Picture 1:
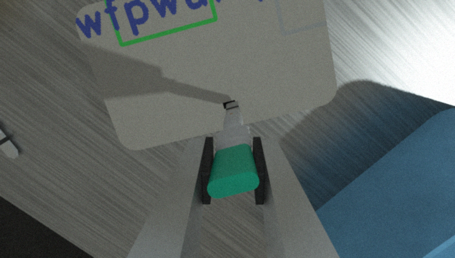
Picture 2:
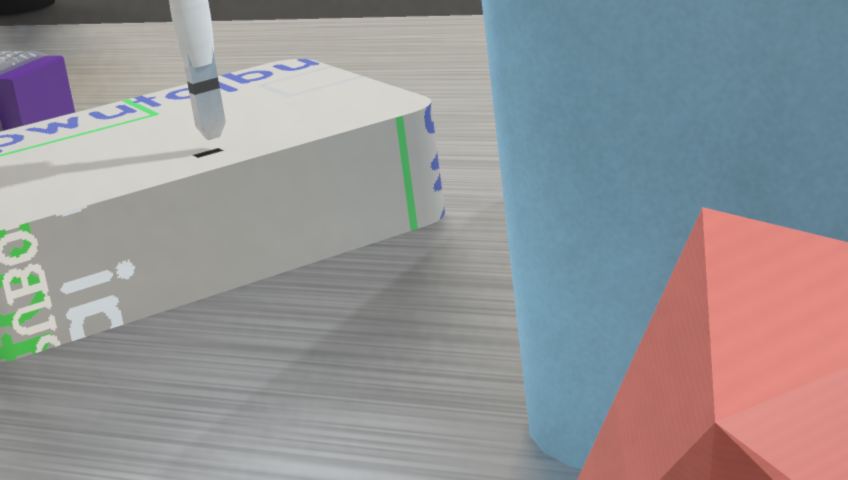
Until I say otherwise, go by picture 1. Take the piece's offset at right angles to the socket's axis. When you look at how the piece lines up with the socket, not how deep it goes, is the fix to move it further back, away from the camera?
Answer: Yes

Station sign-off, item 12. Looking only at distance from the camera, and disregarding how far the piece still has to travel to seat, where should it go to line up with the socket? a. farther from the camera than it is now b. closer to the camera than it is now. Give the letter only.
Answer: a

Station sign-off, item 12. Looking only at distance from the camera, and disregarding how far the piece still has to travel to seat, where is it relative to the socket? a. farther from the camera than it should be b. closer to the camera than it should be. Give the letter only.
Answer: b

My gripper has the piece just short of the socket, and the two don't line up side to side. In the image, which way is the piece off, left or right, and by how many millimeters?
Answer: Right, 1.5 mm

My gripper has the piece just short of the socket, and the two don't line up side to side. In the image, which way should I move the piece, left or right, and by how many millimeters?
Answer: Left, 1.5 mm

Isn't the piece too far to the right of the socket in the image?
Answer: Yes

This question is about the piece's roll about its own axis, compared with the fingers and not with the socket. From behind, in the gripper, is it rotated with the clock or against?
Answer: against
